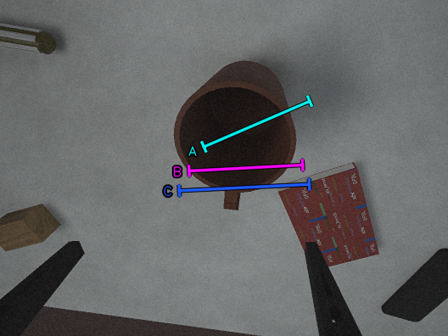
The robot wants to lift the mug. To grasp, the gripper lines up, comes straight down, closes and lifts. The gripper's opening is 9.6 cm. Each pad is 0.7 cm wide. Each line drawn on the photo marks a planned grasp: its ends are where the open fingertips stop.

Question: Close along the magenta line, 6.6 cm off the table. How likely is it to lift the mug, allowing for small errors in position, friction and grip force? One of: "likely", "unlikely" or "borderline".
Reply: likely
